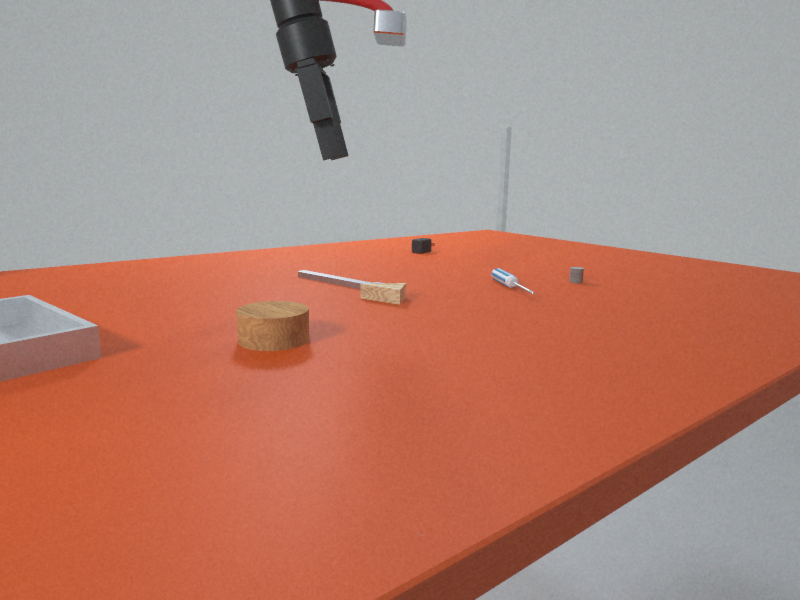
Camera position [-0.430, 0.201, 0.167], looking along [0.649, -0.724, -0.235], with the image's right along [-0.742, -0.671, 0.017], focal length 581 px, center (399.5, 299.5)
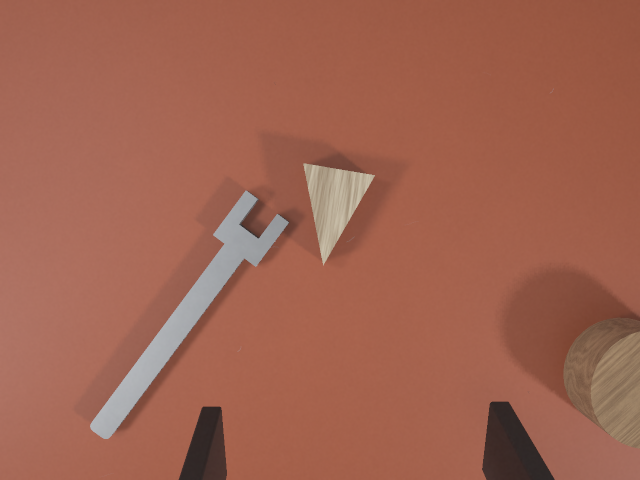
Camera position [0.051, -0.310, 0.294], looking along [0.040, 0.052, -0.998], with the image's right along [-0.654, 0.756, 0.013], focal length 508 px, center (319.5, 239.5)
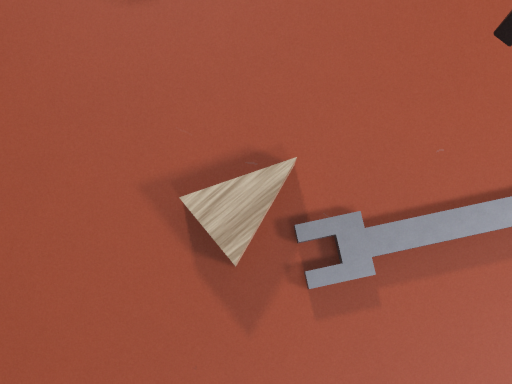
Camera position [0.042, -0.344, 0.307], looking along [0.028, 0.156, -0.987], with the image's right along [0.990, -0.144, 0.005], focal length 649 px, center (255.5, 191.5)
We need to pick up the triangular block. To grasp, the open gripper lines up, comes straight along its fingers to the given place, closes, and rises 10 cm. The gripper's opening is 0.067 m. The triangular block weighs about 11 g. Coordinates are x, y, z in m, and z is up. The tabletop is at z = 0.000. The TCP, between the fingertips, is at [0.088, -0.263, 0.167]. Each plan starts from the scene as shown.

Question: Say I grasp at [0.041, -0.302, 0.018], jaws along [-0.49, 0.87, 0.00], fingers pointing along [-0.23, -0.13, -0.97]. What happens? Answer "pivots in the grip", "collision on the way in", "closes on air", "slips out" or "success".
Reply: slips out

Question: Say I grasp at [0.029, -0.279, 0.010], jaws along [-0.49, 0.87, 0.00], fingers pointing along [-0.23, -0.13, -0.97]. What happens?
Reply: A finger hits the triangular block on the way in.

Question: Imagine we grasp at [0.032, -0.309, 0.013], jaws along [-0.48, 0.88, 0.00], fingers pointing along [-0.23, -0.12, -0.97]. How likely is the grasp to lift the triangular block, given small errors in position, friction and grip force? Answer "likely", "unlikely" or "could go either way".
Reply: likely

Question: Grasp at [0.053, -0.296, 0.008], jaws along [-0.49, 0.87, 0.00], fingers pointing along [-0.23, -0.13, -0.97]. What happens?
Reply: A finger hits the wrench on the way in.
